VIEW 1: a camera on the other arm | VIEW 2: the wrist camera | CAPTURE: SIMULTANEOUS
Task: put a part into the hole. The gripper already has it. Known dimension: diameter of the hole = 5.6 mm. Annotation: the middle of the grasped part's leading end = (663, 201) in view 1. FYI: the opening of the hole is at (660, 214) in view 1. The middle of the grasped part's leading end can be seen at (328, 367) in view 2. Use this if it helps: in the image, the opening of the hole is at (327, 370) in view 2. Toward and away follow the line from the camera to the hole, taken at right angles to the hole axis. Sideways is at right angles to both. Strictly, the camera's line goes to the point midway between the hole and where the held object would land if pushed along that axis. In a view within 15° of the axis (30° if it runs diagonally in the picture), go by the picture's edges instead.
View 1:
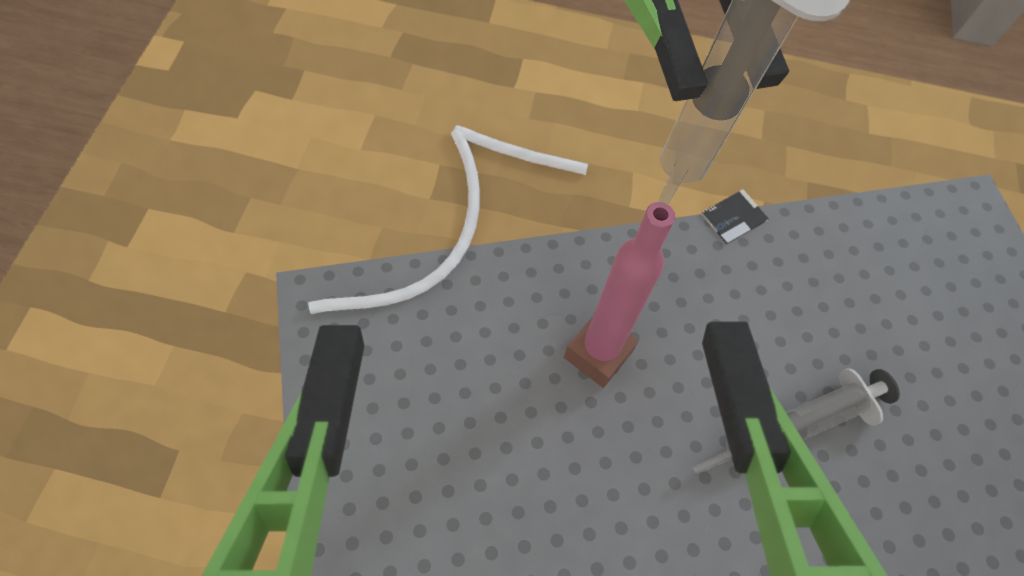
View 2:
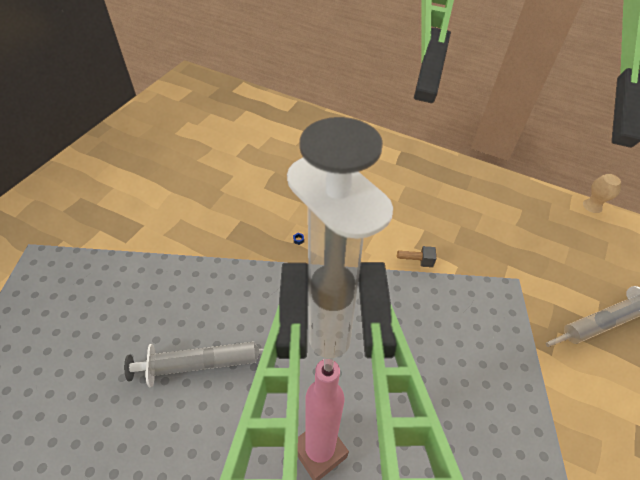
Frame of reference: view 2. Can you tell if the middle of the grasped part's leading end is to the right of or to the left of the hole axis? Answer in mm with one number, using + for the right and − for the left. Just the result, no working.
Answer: 0
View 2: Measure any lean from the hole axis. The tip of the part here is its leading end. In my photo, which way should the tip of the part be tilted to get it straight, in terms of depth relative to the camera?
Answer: Away from the camera
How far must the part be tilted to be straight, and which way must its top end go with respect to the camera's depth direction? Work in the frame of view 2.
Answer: 2 degrees, top end toward the camera
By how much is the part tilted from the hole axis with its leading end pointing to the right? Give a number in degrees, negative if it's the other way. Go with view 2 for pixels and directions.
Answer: 1
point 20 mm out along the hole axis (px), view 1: (675, 181)
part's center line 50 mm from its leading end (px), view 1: (711, 110)
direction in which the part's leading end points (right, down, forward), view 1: [-0.08, 0.40, 0.91]
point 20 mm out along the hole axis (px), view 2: (329, 350)
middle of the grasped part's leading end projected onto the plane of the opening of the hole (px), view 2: (327, 373)
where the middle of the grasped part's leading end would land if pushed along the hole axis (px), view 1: (659, 210)
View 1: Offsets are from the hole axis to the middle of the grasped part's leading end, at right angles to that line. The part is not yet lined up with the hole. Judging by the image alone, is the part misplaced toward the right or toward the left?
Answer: Toward the left
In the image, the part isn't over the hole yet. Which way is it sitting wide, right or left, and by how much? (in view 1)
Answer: Left, 1 mm
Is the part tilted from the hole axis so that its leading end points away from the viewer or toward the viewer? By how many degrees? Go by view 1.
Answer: away, 1°
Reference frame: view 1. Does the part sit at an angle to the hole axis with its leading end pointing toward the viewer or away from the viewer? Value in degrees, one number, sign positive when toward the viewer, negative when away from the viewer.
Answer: -1
